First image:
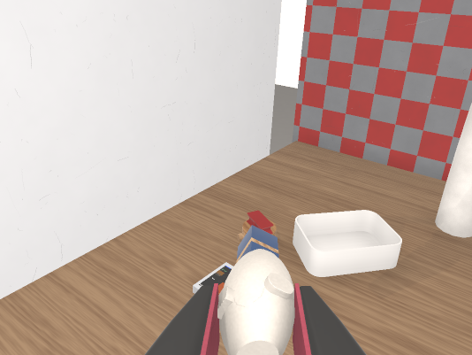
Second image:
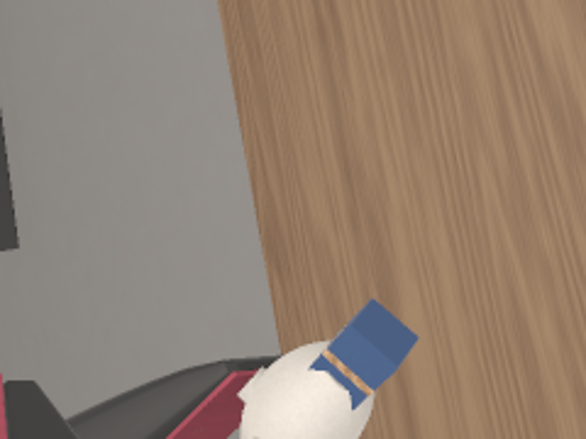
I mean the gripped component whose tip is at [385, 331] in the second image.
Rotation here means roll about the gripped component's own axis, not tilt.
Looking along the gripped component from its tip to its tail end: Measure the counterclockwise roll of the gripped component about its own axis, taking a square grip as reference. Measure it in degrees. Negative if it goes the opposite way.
+29

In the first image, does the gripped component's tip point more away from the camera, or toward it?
Away

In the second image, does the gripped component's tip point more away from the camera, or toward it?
Toward

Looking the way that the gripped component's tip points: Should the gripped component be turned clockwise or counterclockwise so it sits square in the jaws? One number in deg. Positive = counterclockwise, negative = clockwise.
+29

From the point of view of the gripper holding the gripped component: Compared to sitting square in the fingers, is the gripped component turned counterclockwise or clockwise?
Clockwise
